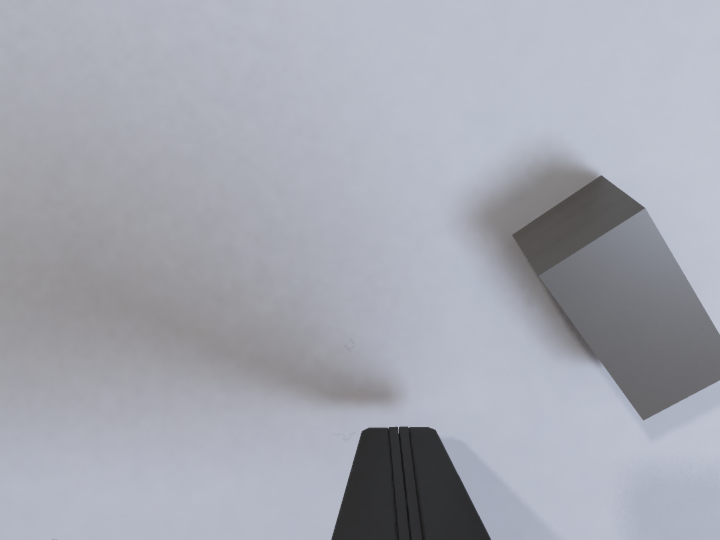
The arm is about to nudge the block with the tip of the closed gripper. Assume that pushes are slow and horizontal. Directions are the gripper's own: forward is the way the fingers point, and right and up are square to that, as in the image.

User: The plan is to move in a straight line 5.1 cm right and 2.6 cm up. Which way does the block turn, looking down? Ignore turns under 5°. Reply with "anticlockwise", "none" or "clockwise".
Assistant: anticlockwise

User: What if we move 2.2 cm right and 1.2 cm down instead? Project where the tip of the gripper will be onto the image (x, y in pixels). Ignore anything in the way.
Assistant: [484, 471]
